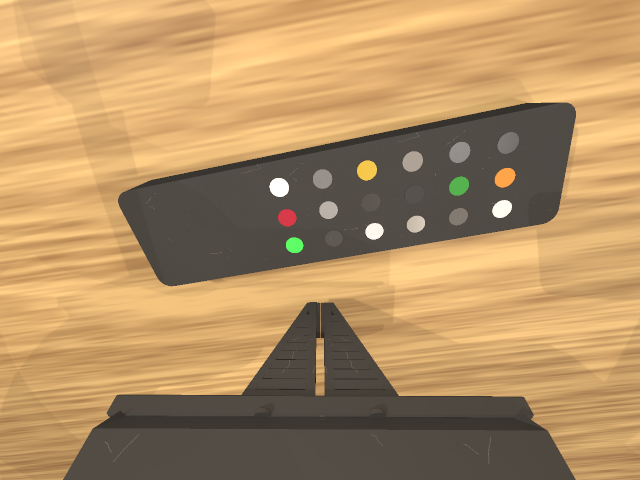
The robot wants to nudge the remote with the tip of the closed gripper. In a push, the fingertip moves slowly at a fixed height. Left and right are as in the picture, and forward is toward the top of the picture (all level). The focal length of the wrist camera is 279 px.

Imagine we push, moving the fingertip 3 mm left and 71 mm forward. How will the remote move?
It slides, and turns clockwise by about 25° (seen from above).

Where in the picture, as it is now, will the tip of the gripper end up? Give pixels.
[313, 147]

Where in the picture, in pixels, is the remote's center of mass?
[337, 201]
